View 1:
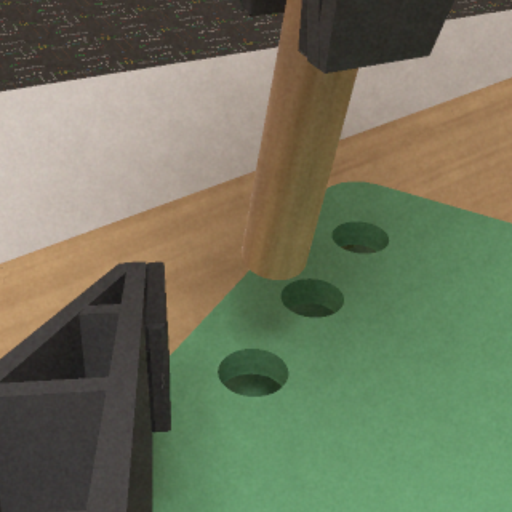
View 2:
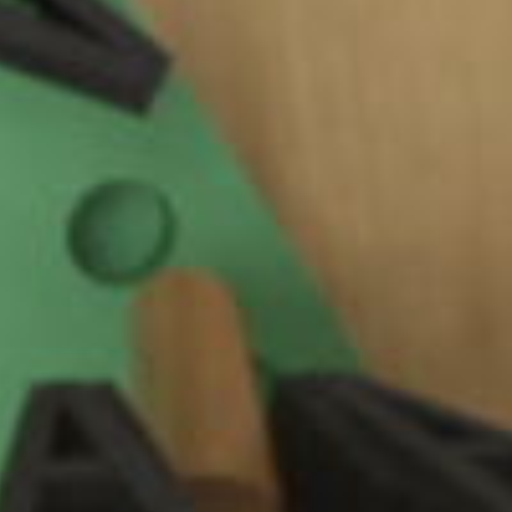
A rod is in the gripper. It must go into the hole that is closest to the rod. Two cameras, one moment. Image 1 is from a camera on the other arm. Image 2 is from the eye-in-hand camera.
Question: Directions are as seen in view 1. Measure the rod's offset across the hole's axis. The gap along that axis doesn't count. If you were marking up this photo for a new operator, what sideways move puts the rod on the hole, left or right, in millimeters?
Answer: Left, 2.5 mm
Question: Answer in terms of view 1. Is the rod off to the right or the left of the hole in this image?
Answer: The right
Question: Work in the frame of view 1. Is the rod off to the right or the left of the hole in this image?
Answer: The right
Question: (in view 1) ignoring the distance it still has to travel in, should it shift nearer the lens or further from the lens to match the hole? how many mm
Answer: nearer the lens, 2.4 mm
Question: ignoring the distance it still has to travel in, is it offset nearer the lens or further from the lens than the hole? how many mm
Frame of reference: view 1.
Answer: further from the lens, 2.4 mm
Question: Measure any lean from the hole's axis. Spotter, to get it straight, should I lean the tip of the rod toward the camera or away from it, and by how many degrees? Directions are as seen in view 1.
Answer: Toward the camera, 10°
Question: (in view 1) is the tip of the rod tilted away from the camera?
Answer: yes
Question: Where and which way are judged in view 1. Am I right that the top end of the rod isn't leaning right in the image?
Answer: No
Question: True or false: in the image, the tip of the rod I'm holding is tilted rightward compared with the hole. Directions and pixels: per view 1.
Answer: False
